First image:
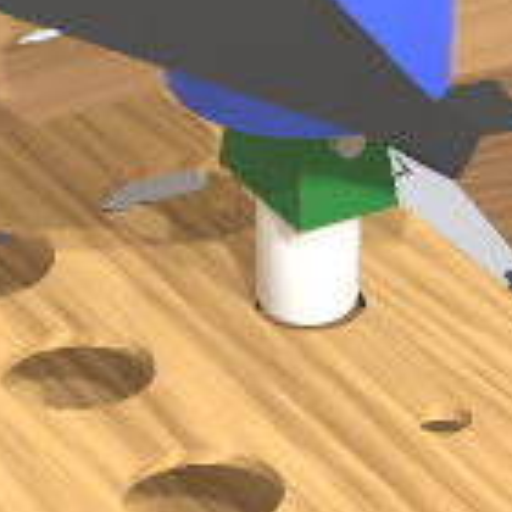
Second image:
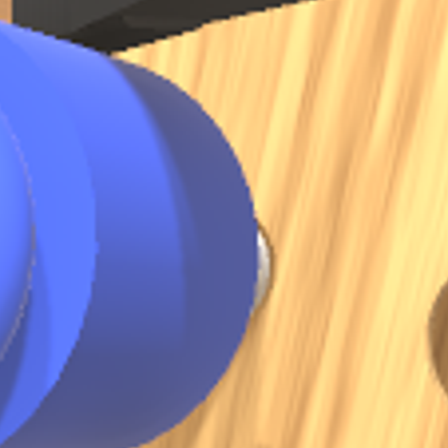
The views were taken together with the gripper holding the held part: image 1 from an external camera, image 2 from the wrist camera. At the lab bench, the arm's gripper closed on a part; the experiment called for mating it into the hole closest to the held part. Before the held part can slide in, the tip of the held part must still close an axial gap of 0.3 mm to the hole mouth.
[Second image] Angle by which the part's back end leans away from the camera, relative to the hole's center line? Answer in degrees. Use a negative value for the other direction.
0
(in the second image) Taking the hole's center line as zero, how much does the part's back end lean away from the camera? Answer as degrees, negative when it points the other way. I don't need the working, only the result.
0
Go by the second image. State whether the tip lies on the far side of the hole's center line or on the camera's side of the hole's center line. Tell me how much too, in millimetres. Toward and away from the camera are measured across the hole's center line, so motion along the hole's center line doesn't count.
0.4 mm to the camera's side
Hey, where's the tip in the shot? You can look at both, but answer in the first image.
[307, 301]
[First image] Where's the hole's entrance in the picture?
[310, 303]
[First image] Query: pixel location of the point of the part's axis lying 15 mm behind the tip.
[307, 197]
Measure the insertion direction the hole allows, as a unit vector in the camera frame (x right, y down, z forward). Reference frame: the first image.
[0.04, 0.82, 0.57]
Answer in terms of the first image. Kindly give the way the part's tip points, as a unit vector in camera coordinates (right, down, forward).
[0.03, 0.81, 0.59]
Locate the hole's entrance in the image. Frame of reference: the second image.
[212, 267]
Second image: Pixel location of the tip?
[214, 269]
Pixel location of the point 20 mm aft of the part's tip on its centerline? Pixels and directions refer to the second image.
[131, 262]
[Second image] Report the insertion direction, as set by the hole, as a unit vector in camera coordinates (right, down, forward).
[0.46, 0.00, 0.89]
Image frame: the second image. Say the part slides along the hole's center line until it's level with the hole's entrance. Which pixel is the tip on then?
[215, 269]
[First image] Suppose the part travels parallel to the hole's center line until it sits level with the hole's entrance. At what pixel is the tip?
[307, 303]
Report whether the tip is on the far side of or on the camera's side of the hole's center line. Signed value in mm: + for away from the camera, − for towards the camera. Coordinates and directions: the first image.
-0.1
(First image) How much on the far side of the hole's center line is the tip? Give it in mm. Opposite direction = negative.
-0.1
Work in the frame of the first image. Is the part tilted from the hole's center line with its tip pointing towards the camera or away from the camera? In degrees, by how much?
1° away
